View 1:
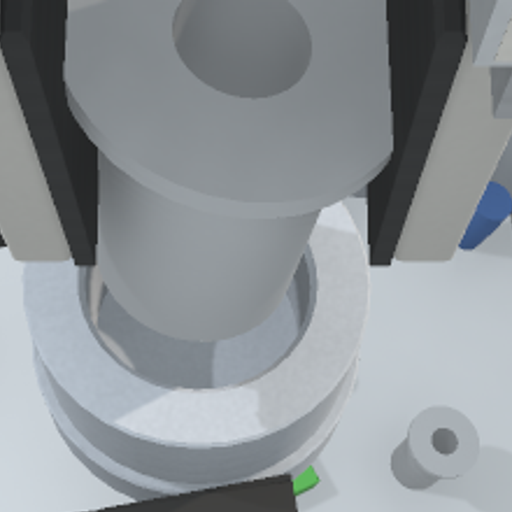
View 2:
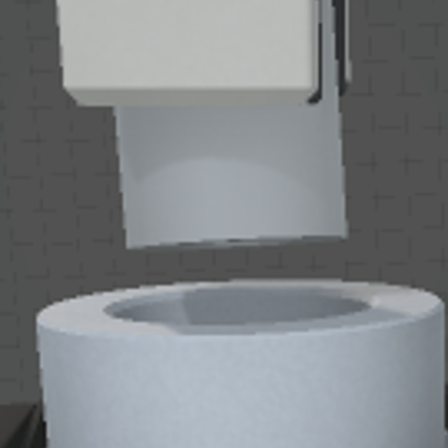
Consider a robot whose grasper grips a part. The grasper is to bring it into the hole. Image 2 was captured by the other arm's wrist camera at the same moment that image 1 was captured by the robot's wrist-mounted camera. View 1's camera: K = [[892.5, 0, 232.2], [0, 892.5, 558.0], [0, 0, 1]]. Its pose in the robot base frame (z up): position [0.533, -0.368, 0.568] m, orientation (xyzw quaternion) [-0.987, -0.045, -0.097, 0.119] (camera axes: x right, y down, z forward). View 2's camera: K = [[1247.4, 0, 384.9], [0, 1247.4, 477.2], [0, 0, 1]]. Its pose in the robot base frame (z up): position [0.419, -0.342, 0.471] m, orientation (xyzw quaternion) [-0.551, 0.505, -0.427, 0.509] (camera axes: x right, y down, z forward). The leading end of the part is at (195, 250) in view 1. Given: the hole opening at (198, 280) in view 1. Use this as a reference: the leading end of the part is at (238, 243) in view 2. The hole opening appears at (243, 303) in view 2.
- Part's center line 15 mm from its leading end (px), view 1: (215, 159)
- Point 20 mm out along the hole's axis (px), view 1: (200, 173)
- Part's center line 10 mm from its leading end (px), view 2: (230, 141)
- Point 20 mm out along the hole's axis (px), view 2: (233, 97)
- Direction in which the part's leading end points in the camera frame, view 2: [0.06, 0.99, 0.15]
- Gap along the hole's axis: 6 mm
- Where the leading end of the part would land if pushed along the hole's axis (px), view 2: (241, 304)
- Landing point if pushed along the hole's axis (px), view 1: (195, 278)
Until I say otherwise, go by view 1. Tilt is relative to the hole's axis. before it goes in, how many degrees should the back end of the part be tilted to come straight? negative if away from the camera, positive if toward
+3°
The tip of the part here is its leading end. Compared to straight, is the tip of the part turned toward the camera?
Yes
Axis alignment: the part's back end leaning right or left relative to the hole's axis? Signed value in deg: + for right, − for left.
+7
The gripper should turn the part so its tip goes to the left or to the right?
So the tip goes to the right.
